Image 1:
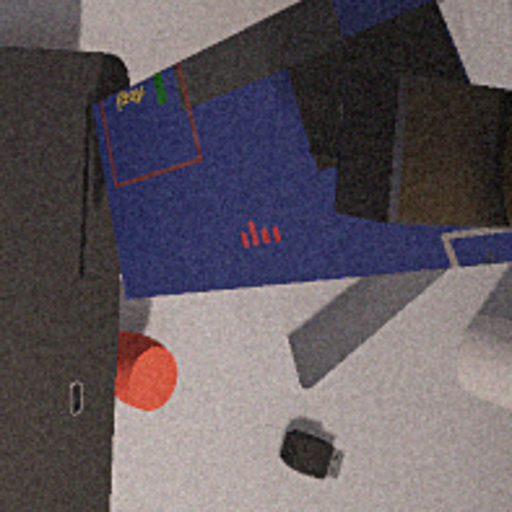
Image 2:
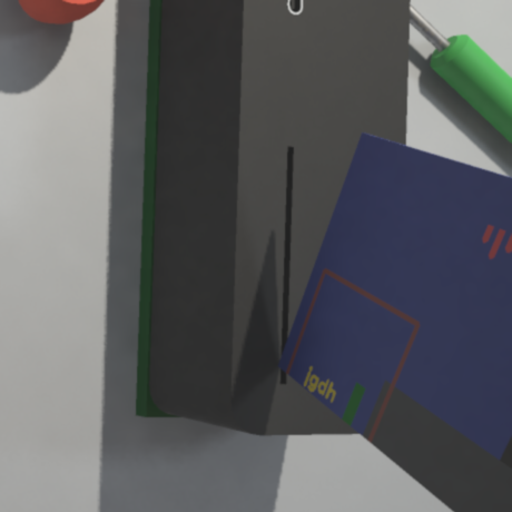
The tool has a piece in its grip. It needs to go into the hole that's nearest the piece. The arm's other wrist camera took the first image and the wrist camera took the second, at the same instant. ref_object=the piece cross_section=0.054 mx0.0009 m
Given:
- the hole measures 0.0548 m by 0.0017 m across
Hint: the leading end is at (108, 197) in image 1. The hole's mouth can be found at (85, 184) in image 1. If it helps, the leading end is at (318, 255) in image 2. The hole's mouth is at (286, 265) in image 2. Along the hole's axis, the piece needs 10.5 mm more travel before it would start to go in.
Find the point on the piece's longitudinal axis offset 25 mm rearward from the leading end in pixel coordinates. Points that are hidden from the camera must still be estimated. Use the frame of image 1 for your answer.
(178, 175)
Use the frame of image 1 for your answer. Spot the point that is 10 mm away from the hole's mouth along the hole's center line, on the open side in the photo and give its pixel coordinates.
(107, 190)
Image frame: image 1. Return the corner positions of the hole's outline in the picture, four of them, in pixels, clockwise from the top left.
(87, 93), (92, 93), (83, 275), (78, 275)
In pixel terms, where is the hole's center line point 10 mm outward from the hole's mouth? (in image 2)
(317, 263)
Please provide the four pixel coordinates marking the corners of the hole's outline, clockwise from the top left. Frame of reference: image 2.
(287, 148), (293, 149), (286, 381), (280, 381)
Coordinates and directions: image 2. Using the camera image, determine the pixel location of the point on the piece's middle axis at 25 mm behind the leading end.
(395, 298)
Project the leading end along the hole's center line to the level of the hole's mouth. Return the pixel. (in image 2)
(286, 257)
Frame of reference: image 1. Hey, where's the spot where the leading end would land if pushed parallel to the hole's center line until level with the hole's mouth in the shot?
(85, 190)
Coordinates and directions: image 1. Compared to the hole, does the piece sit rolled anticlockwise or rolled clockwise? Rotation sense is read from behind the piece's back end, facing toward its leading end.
Clockwise
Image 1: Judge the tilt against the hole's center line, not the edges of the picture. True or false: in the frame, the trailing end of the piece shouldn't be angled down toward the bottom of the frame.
False
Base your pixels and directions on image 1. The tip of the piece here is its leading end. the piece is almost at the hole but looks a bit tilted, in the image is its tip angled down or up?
its tip is angled down.
